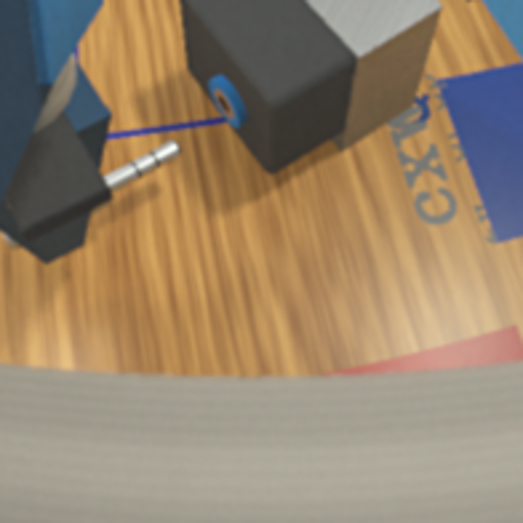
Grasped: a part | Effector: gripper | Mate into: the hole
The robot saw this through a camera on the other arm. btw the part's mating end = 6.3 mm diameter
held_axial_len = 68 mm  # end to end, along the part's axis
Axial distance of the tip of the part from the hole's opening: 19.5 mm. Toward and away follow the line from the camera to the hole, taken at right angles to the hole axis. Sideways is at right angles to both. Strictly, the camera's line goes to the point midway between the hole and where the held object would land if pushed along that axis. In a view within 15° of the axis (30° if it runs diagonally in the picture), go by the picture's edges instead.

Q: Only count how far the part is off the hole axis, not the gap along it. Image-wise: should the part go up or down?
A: Up
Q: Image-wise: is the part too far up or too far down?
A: Too far down
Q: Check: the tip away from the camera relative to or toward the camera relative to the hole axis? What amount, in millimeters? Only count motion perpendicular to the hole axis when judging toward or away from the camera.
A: Hard to tell from this view: somewhere between 7.0 mm away and 22.0 mm away. A closer look or another angle would help.
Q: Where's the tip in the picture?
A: (178, 147)
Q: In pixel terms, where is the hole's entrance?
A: (224, 103)
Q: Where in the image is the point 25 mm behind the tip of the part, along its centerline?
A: (115, 180)
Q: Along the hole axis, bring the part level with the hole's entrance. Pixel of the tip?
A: (225, 120)
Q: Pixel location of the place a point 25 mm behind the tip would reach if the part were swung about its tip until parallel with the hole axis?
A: (115, 181)
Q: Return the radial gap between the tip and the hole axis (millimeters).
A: 11.6
